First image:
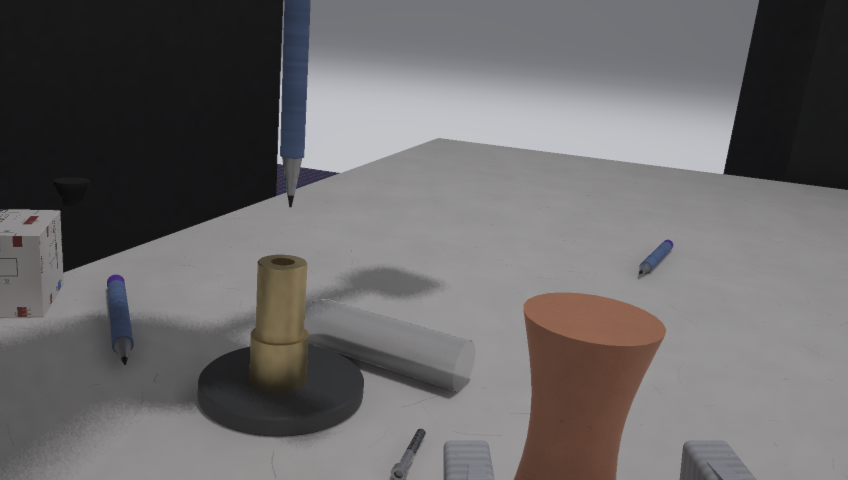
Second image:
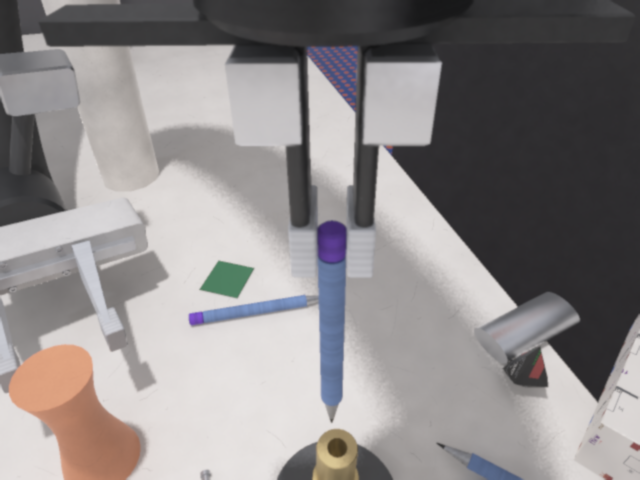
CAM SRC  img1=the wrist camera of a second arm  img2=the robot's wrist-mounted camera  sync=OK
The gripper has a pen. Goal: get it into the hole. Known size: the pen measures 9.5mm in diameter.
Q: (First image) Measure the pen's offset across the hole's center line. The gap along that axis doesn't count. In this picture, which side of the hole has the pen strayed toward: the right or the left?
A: It has strayed toward the right.

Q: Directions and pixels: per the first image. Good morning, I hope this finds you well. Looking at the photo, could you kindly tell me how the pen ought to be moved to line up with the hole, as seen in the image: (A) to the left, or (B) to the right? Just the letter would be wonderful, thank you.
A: A

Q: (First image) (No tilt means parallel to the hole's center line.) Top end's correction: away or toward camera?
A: away

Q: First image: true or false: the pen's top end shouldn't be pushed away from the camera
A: false

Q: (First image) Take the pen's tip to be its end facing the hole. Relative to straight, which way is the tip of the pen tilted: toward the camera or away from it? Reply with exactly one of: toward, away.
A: away

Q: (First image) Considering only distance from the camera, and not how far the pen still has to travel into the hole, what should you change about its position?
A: Move it farther from the camera

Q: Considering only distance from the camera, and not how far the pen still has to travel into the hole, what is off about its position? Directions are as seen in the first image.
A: It is too close to the camera
